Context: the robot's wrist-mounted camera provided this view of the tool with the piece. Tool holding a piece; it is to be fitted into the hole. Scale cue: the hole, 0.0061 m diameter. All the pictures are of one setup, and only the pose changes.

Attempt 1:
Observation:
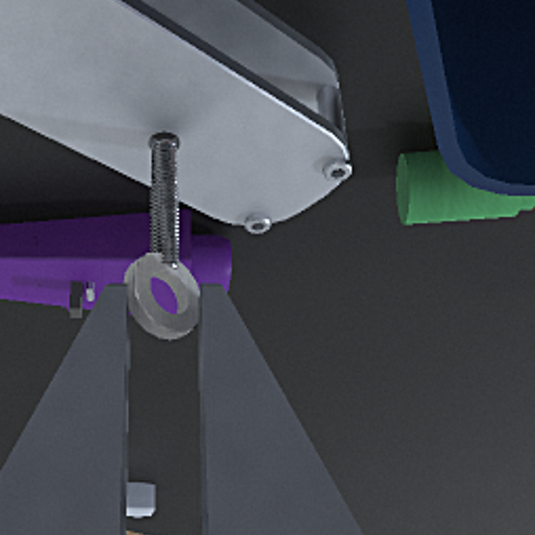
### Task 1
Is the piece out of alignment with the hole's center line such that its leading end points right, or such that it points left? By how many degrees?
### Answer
0°
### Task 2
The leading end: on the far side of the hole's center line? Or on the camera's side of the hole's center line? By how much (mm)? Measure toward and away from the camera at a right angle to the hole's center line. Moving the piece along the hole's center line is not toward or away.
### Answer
0.0 mm
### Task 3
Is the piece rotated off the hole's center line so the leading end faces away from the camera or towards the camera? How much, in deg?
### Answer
0°
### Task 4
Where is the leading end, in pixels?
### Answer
(164,148)

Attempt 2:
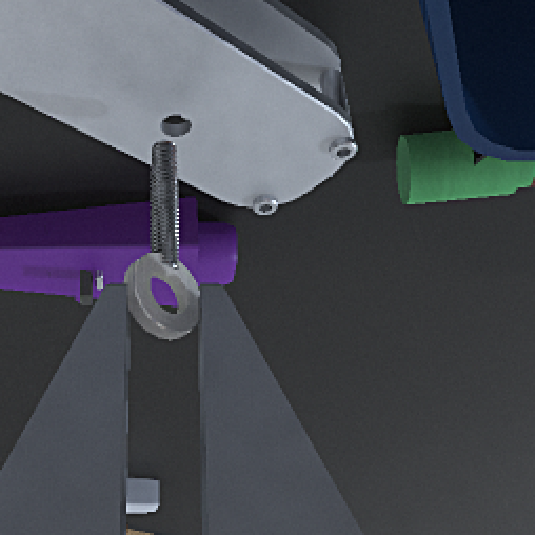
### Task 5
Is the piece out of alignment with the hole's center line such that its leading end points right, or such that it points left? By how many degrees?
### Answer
2° right
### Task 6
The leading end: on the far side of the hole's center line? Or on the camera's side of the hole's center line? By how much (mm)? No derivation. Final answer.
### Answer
2.3 mm to the camera's side
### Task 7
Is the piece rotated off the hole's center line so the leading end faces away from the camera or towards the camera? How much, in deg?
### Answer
1° towards
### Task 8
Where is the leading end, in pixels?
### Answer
(164,148)

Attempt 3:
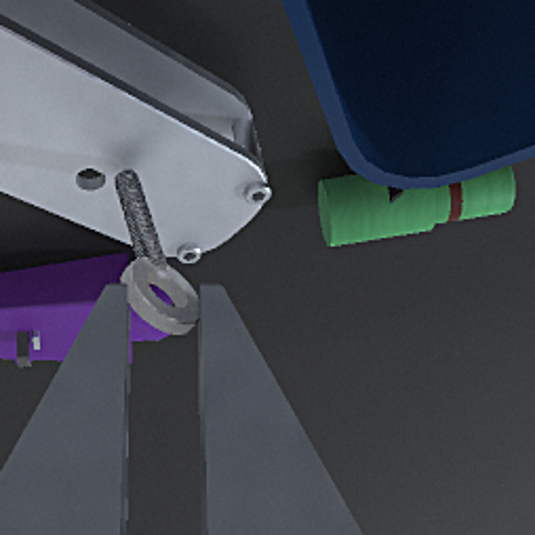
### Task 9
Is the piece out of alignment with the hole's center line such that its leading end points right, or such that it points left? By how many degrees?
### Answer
7° left
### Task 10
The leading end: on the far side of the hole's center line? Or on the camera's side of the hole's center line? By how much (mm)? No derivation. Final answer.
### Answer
2.0 mm to the camera's side
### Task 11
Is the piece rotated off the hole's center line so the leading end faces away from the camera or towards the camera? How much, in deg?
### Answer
7° away
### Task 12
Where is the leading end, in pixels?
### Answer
(126,178)

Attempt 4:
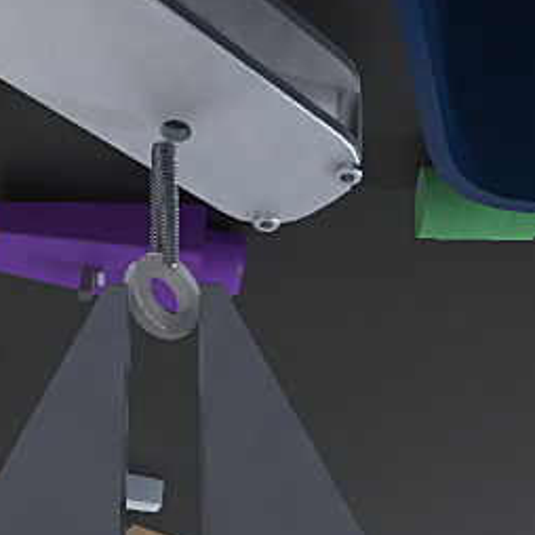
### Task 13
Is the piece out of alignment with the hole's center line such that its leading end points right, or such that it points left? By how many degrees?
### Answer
7° left
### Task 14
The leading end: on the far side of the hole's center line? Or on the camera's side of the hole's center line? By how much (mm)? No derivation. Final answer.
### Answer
0.4 mm to the far side
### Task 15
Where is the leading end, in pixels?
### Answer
(164,148)
